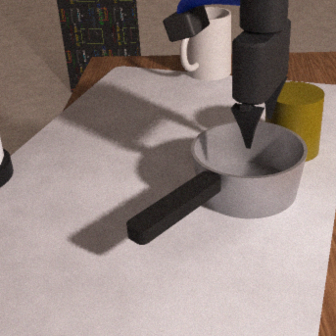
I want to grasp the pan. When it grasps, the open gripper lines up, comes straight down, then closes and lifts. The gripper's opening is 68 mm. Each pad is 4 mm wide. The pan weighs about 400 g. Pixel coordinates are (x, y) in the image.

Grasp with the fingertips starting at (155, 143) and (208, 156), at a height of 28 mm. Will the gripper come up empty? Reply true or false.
false
